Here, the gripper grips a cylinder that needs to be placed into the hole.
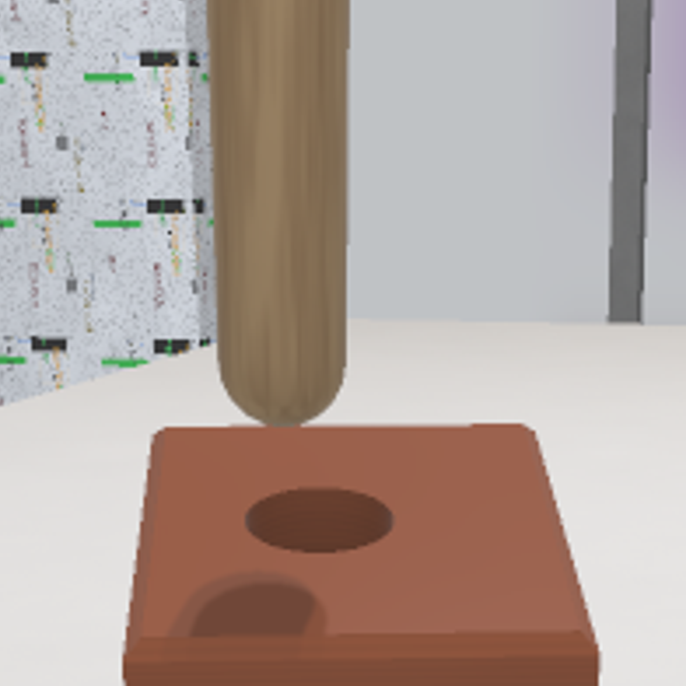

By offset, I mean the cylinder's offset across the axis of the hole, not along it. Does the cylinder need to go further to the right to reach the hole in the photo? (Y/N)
Y
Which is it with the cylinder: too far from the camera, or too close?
Too close to the camera, 4.1 mm.
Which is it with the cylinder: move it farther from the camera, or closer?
Move it farther from the camera, 4.1 mm.
